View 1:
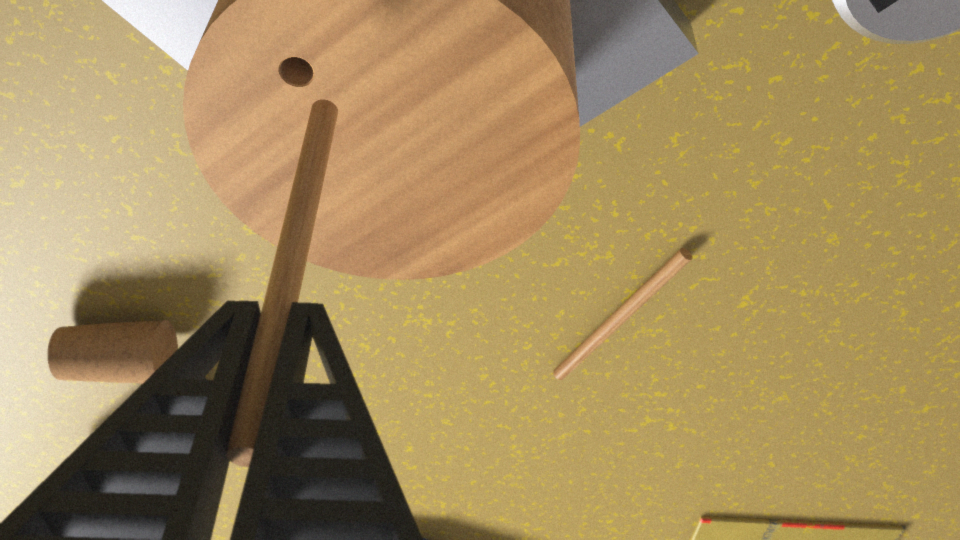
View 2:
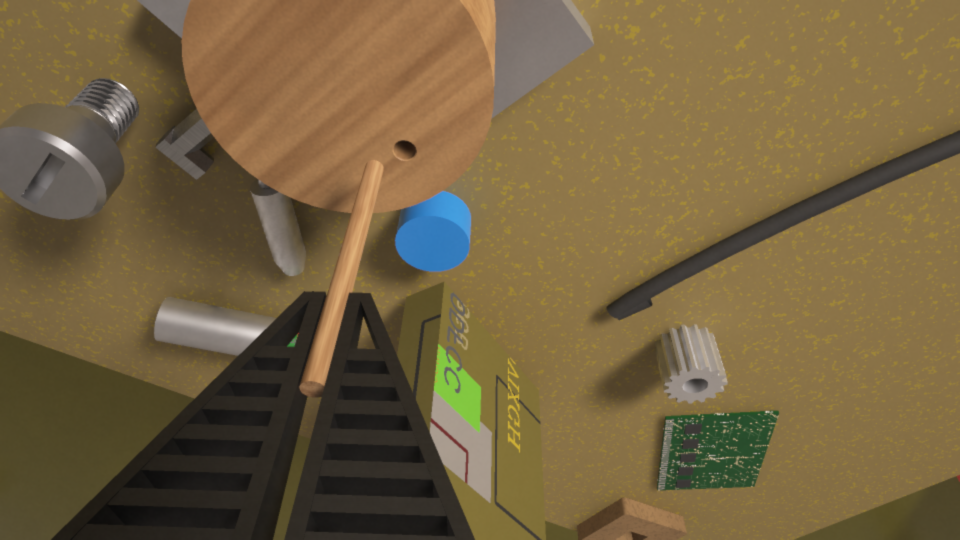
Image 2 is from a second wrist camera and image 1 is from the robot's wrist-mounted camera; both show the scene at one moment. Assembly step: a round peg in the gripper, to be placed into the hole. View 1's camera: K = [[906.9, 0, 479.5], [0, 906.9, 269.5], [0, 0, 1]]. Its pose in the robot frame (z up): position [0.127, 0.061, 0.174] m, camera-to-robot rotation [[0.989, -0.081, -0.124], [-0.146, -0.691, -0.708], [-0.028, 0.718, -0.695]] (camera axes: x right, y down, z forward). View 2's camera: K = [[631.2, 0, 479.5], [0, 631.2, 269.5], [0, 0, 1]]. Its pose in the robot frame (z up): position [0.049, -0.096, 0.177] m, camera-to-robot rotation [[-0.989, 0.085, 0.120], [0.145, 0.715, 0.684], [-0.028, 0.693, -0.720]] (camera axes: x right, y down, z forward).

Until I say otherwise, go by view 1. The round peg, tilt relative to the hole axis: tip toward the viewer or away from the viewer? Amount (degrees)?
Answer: toward, 1°
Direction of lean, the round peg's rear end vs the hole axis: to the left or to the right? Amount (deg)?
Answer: right, 1°
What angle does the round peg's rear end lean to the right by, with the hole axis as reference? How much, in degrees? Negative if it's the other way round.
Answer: +1
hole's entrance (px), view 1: [296, 71]
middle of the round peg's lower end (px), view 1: [324, 110]
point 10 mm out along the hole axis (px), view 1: [285, 108]
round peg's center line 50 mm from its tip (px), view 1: [264, 372]
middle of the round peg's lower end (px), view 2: [374, 167]
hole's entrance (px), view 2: [404, 150]
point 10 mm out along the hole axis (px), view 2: [399, 175]
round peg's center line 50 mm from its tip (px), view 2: [328, 333]
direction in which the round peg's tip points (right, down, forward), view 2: [0.03, -0.67, 0.74]
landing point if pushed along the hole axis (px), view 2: [380, 146]
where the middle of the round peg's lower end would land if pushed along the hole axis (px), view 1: [332, 78]
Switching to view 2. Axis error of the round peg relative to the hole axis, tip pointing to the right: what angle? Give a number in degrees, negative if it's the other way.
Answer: +1
